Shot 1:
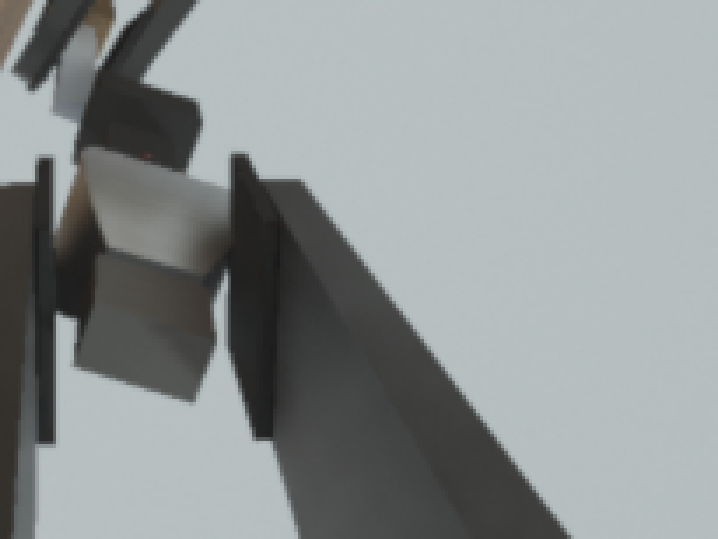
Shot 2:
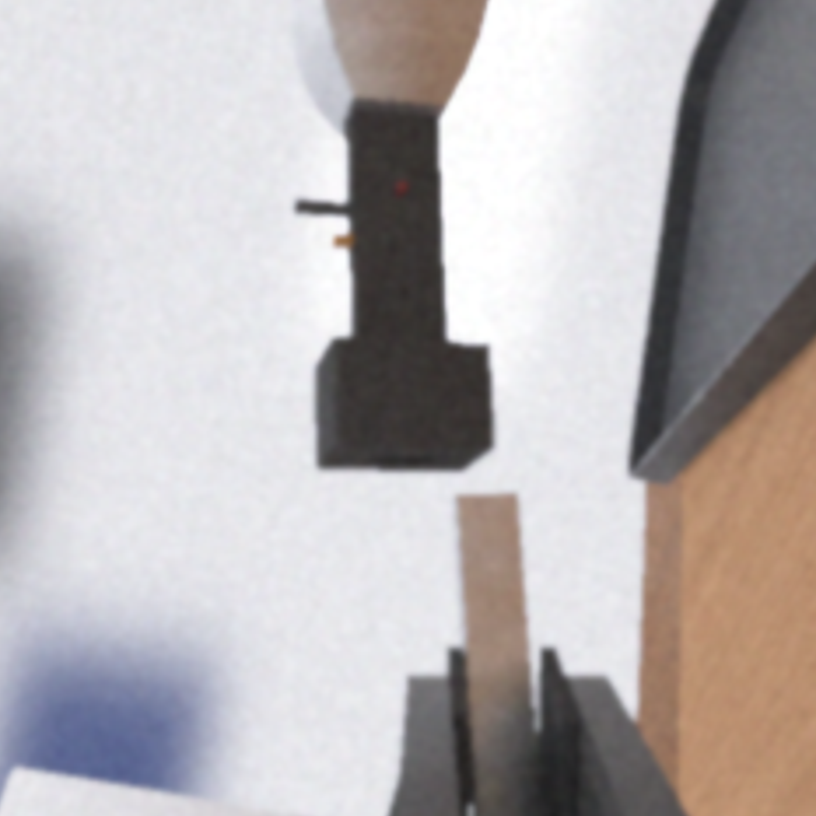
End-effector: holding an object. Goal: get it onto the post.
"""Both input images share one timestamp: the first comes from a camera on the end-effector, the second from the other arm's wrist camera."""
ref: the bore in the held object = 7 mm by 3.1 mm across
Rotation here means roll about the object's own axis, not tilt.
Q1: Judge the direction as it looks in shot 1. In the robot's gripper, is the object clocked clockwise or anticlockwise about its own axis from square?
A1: Clockwise

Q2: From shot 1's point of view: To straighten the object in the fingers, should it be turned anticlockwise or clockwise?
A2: Anticlockwise

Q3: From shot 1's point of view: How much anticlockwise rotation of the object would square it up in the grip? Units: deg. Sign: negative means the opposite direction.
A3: 18.2
